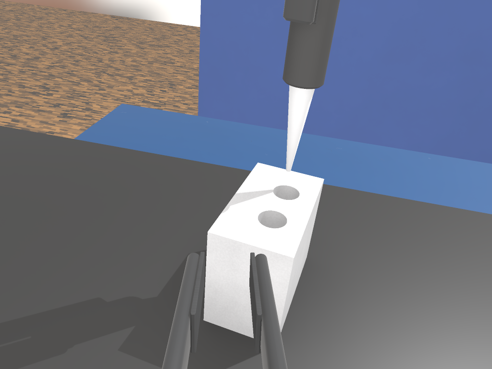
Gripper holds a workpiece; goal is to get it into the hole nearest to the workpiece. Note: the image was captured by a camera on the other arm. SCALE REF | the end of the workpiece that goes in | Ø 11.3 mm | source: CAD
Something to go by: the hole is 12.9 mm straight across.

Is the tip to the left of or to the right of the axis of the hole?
left
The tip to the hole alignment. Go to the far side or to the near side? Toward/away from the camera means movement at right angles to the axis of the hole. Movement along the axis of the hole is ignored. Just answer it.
near side
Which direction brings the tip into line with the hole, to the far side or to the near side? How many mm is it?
3.7 mm to the near side
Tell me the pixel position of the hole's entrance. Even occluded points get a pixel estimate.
x=286, y=192
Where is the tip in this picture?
x=288, y=170
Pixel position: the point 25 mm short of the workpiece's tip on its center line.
x=296, y=122
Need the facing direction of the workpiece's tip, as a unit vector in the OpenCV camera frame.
[-0.09, 0.84, 0.53]
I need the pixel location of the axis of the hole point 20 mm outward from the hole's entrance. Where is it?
x=292, y=155
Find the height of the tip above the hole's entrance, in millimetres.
10.1
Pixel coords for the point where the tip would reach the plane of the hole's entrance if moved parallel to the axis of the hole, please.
x=285, y=188
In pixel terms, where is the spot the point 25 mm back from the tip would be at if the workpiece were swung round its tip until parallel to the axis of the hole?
x=296, y=122
